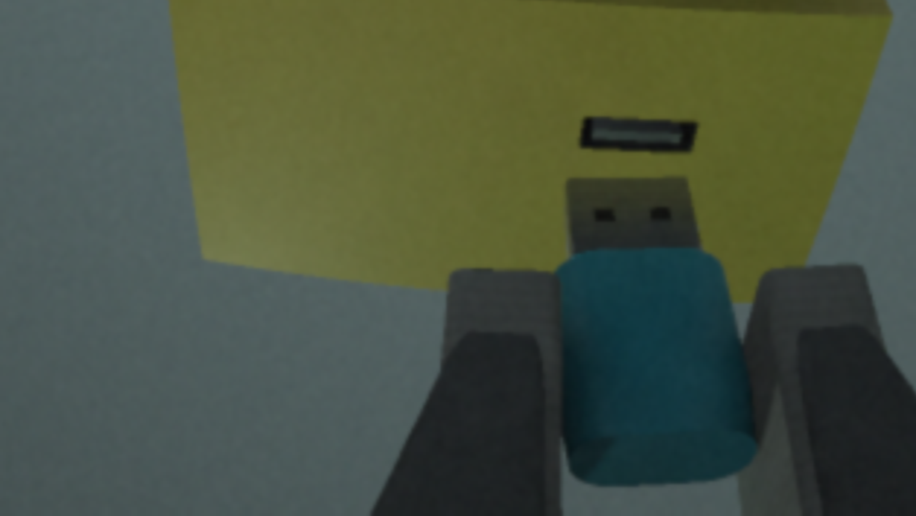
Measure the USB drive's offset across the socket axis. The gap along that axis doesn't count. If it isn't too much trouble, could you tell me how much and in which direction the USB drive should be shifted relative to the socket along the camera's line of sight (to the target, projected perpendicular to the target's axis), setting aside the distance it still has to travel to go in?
2.6 mm away from the camera
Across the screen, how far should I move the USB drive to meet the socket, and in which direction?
1.9 mm to the right
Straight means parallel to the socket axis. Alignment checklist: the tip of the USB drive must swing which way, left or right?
right
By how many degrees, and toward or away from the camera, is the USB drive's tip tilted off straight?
5 degrees, away from the camera.
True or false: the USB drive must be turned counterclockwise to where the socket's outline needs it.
False
